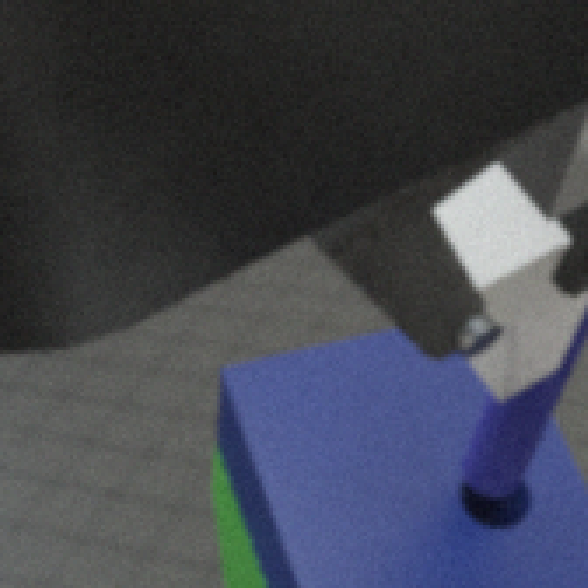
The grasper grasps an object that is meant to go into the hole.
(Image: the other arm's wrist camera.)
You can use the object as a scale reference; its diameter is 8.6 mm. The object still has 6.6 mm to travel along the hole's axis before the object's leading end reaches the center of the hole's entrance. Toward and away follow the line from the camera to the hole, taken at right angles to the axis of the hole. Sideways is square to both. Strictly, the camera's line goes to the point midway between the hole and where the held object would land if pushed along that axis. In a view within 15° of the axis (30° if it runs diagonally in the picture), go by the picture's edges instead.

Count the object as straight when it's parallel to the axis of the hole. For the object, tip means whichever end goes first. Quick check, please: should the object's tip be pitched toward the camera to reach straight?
No

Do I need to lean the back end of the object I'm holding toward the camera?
Yes.

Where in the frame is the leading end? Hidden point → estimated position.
(493, 469)

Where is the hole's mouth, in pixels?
(496, 496)

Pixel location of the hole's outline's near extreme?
(482, 525)

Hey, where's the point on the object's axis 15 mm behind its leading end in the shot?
(518, 407)

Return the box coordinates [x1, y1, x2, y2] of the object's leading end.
[462, 443, 523, 496]

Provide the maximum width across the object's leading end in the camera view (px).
63 px

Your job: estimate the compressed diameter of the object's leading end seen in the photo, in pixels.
51 px

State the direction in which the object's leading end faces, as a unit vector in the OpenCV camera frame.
[-0.19, 0.51, 0.84]

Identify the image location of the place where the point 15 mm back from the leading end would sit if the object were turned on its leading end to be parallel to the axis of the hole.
(518, 412)

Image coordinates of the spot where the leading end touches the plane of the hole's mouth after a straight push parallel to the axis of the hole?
(483, 492)
